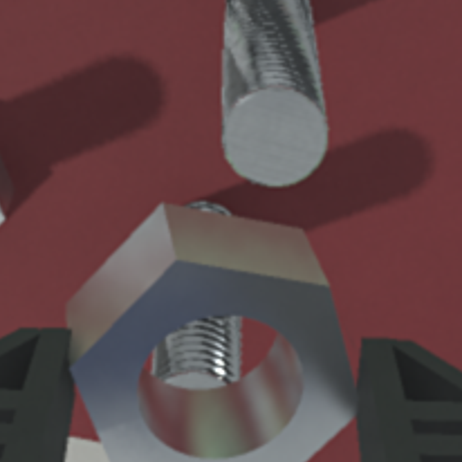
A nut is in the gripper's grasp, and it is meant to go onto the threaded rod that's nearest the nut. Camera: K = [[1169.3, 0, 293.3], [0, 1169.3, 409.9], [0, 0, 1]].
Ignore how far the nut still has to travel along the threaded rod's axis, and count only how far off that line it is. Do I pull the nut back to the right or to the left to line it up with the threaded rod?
right
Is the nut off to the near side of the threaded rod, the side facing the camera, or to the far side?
near
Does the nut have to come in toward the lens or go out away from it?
out
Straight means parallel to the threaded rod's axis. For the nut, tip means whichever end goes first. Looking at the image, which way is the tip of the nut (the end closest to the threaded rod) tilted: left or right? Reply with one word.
left
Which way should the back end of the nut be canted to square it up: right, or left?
It should be canted left.
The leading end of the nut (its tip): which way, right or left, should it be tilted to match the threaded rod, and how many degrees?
Right, 9°
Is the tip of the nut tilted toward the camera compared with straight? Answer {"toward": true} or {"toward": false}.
{"toward": false}
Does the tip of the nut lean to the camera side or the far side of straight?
It leans to the far side, by 4°.
